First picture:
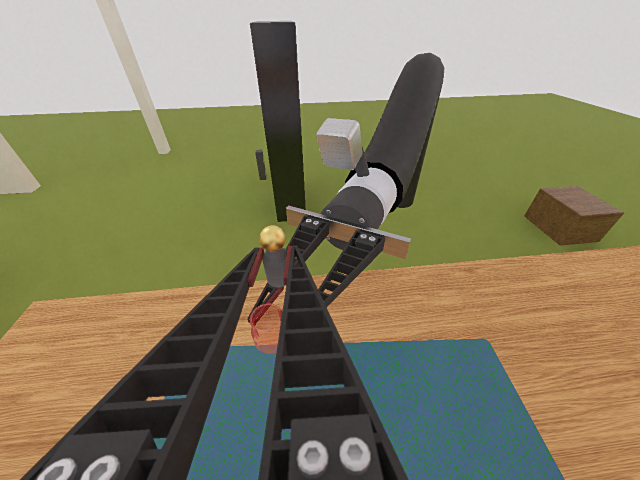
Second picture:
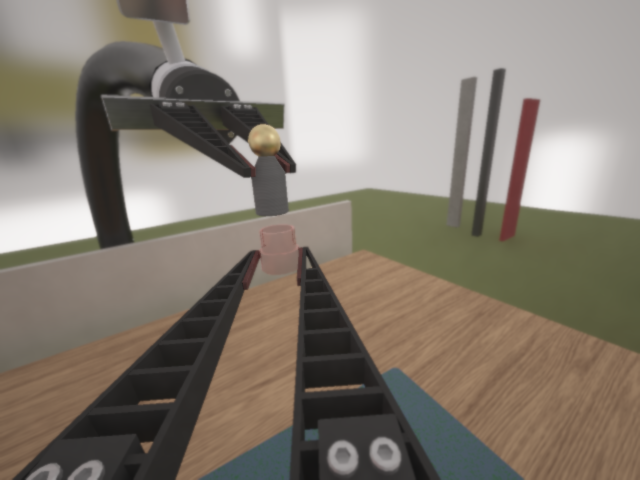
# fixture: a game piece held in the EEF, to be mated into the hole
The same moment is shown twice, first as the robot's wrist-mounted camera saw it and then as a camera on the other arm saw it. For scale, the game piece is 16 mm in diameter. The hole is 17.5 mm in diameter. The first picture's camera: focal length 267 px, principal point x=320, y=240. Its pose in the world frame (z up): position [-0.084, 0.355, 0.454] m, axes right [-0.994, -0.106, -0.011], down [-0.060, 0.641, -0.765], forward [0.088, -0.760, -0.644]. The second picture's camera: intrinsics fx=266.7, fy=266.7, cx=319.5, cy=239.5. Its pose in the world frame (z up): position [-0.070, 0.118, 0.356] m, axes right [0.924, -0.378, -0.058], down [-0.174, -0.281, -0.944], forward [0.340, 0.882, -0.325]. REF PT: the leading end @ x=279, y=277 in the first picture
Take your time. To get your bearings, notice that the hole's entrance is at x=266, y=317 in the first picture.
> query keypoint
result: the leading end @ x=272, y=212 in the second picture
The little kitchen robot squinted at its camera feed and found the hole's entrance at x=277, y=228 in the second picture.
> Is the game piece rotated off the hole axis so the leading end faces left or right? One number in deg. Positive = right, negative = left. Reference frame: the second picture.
0
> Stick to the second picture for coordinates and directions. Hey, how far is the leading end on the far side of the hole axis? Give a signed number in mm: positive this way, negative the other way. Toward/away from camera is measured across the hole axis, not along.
-21
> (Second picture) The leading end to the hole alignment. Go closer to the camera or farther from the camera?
Farther
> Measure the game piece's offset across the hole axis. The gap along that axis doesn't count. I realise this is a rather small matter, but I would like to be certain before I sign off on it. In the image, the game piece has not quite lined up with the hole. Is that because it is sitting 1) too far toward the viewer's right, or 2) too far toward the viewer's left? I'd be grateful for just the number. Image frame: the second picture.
2
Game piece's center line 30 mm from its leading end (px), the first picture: x=273, y=242
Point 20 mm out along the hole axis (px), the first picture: x=260, y=297
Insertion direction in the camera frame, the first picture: [0.02, 0.75, 0.66]
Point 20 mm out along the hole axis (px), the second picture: x=273, y=193
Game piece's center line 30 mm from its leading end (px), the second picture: x=265, y=147
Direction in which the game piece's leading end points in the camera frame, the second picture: [0.05, 0.95, 0.32]
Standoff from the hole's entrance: 14 mm
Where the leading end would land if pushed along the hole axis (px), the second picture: x=275, y=239
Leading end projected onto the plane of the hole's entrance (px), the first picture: x=282, y=291
